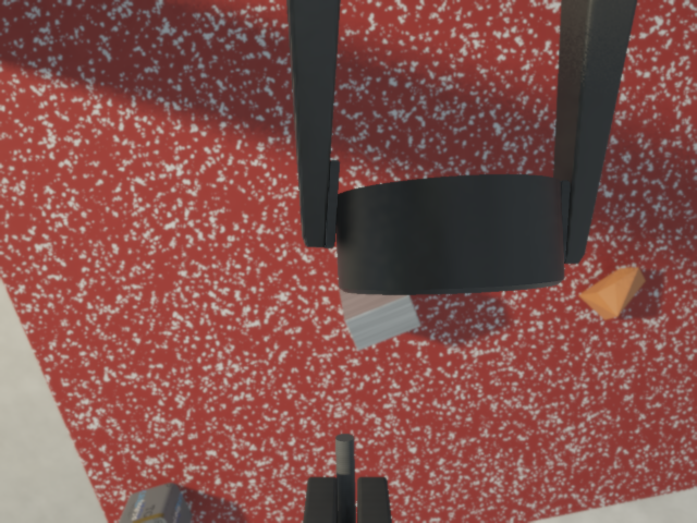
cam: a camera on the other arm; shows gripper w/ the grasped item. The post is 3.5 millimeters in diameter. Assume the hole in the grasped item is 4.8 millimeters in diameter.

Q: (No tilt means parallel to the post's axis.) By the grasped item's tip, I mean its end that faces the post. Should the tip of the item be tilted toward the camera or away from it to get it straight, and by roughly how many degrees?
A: Away from the camera, 4°
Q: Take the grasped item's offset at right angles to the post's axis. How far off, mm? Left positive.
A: -18.9 mm
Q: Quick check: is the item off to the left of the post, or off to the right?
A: It's off to the right.
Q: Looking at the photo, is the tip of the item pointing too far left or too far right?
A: It's pointing too far right.
